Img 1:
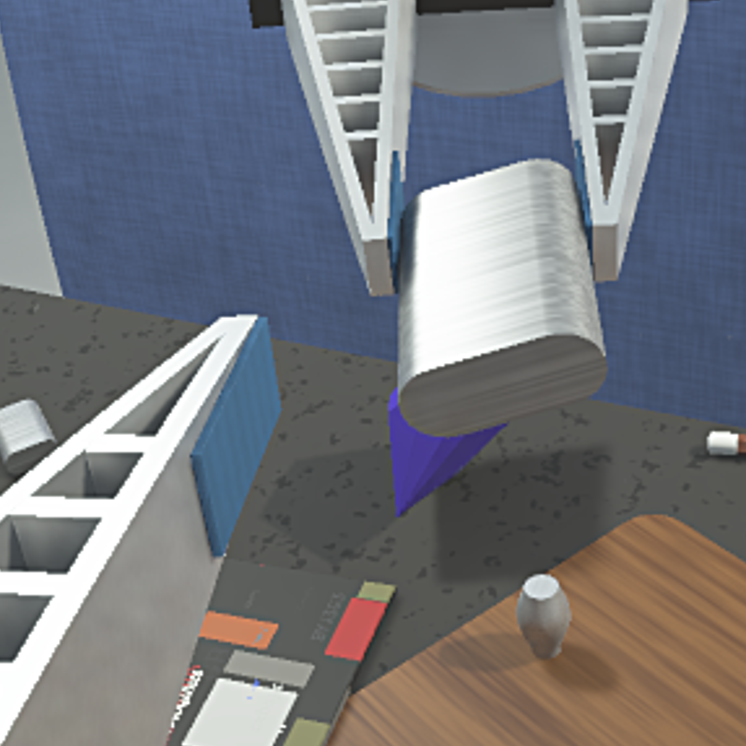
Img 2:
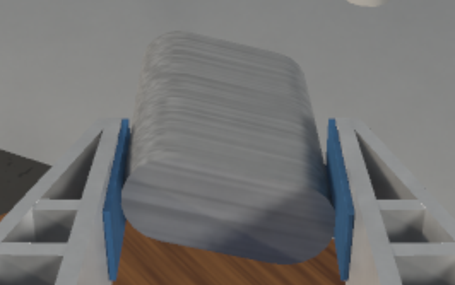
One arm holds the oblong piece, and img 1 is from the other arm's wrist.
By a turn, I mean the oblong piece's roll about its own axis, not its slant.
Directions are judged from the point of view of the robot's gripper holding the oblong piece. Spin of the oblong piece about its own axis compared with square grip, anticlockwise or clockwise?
Clockwise
